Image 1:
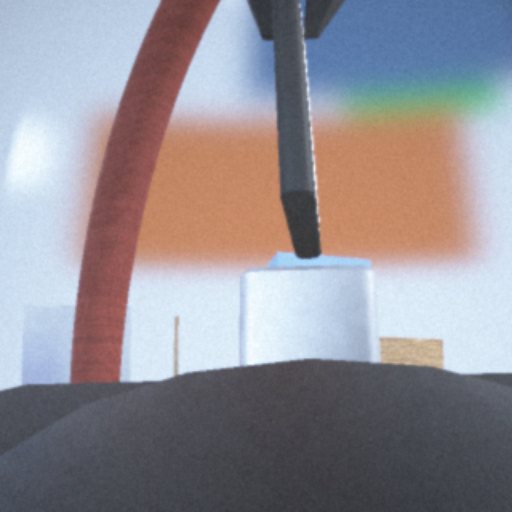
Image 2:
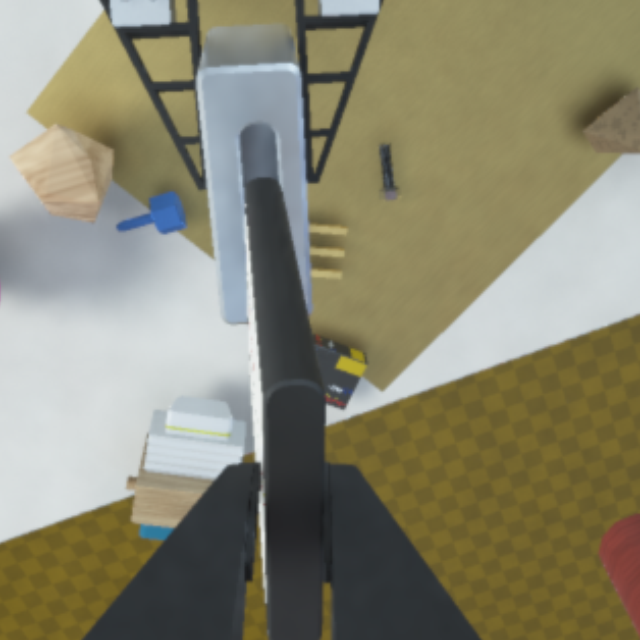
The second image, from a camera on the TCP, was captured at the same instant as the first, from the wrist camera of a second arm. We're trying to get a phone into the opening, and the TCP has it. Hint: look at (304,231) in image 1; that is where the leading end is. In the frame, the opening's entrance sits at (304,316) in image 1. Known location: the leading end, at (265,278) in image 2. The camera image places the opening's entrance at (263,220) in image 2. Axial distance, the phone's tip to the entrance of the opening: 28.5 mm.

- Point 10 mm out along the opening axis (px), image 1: (304,282)
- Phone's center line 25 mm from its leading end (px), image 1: (299,163)
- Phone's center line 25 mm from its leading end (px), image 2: (270,320)
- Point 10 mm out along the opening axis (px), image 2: (264,233)
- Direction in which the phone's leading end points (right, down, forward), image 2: [-0.11, -0.44, 0.89]
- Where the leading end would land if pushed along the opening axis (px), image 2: (263,235)
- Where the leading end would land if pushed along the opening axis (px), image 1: (306,319)
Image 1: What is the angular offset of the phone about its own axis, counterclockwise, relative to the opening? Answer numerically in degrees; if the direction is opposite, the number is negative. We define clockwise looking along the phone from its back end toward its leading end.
-3
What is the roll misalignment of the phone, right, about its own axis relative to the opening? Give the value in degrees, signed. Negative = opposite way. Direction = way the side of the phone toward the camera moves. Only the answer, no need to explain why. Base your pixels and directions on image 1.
-3
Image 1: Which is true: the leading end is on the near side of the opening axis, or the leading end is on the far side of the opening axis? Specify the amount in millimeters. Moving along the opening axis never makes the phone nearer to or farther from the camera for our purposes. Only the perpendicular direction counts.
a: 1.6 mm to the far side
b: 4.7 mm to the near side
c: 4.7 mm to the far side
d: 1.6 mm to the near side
c
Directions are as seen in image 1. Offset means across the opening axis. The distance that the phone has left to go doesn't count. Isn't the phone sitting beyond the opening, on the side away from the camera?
Yes
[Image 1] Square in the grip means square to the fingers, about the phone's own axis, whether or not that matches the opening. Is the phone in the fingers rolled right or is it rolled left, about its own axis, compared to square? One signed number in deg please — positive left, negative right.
0
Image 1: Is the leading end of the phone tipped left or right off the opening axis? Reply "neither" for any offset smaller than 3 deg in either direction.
neither
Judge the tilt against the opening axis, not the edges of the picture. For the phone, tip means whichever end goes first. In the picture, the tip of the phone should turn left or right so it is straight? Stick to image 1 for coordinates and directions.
left
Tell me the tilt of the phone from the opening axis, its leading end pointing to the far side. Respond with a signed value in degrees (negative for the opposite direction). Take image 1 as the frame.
2
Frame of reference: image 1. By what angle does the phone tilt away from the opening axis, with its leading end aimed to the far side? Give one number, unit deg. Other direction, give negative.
2
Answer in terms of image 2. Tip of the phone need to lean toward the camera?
Yes
